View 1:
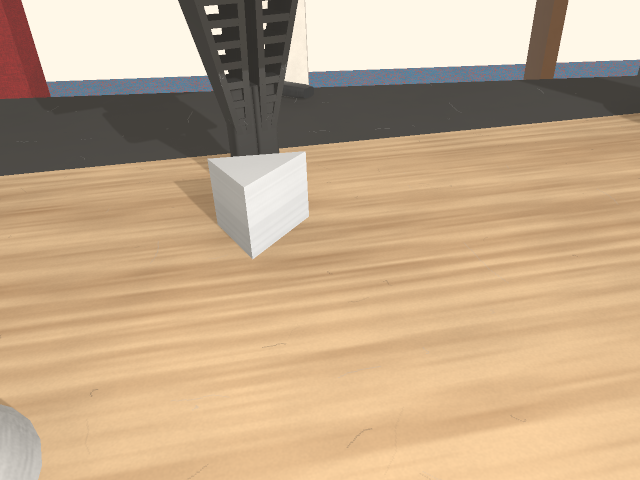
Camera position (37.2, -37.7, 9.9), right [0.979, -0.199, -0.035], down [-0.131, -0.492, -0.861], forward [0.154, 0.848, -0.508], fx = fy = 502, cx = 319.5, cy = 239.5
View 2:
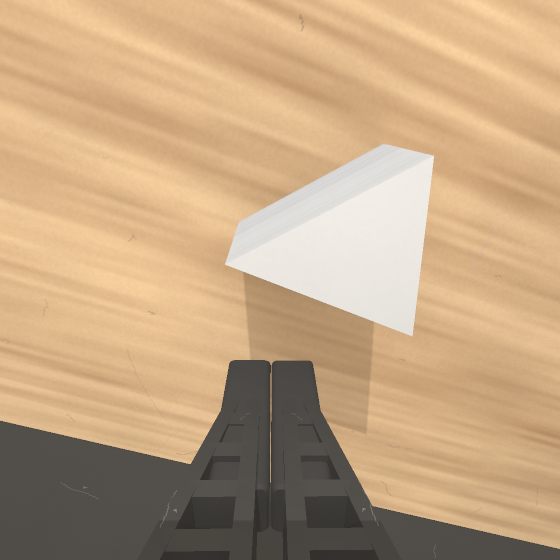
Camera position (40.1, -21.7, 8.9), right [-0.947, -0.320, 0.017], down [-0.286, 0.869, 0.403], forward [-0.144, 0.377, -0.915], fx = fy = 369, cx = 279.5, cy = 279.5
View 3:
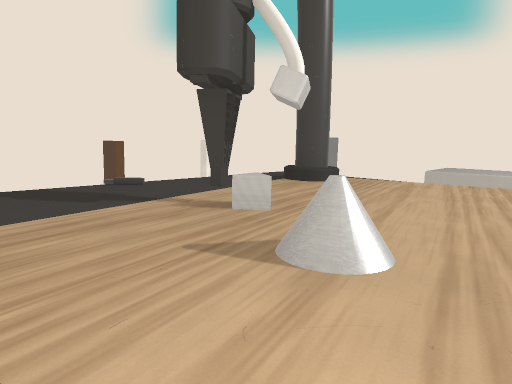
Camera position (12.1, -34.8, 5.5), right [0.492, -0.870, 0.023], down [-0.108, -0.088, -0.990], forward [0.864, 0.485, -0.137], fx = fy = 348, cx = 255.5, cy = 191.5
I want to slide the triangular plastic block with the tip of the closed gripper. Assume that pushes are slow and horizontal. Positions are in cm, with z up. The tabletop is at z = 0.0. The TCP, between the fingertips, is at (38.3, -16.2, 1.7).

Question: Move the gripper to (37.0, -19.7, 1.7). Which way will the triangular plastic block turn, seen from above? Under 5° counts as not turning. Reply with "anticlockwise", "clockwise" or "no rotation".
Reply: anticlockwise
